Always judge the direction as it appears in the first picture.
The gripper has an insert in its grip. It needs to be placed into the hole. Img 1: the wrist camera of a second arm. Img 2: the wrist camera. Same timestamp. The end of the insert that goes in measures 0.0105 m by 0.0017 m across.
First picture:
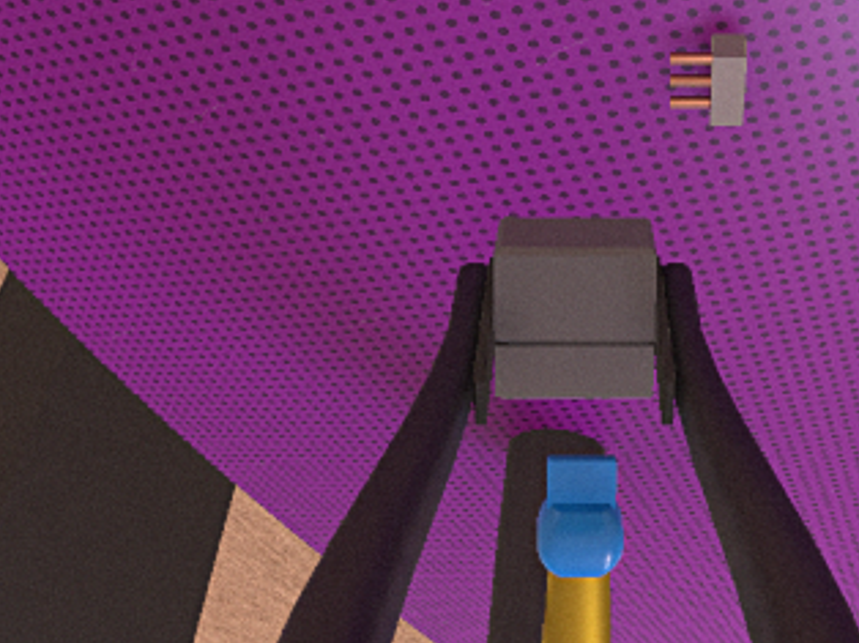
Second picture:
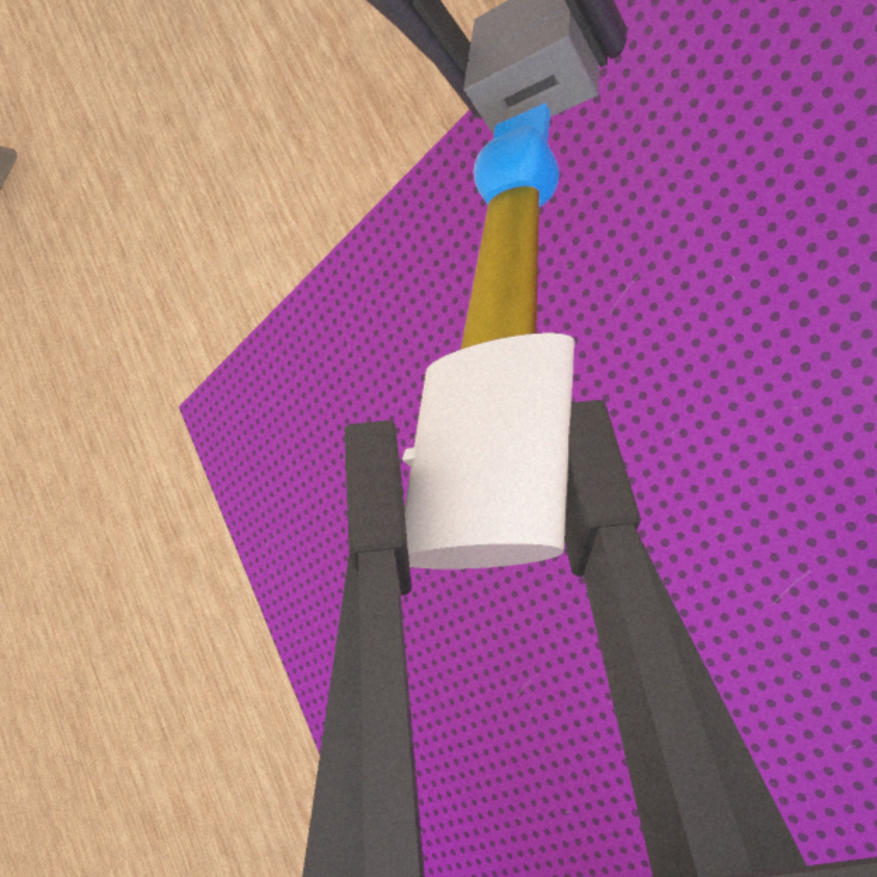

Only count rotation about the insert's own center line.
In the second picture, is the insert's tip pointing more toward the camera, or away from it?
away
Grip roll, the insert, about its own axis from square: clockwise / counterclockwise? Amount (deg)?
clockwise, 32 deg
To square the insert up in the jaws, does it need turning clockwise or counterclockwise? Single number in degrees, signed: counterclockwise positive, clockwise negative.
32
